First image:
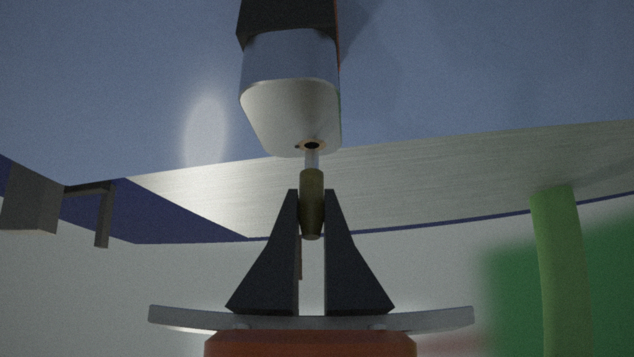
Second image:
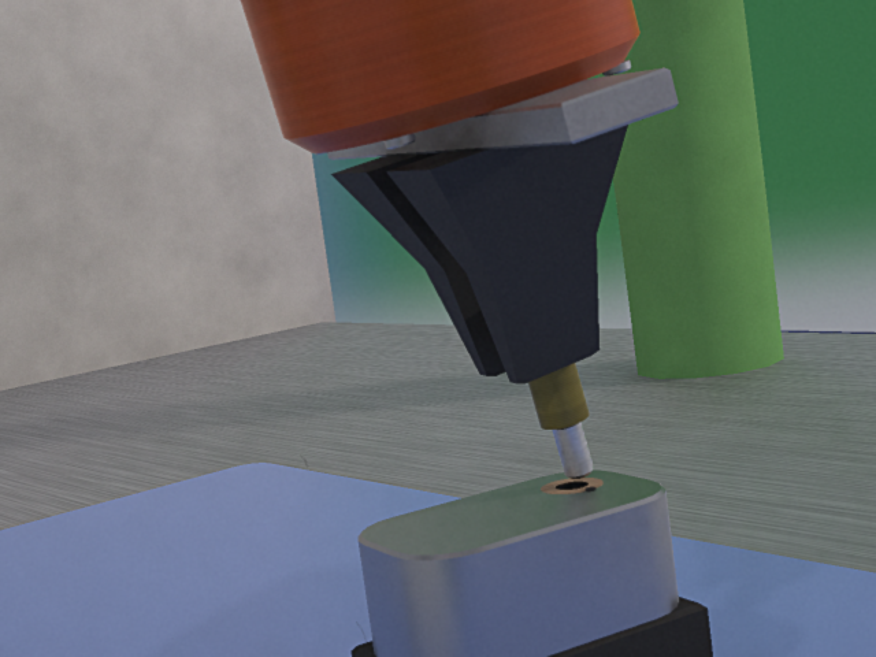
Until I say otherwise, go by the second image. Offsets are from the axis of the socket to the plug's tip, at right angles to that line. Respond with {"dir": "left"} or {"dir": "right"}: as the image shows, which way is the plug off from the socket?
{"dir": "right"}
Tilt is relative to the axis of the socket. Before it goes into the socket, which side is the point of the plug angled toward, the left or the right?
It's angled toward the right.
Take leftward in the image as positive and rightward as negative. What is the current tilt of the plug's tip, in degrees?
-8°
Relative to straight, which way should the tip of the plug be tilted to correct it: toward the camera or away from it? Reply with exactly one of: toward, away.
toward
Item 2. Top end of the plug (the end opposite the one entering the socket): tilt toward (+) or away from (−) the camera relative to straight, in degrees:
6°
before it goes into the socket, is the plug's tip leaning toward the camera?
no
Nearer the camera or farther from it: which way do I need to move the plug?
Nearer the camera.
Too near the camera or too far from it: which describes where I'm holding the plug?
Too far from it.
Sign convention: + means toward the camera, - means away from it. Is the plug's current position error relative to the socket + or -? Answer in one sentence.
The error is -.
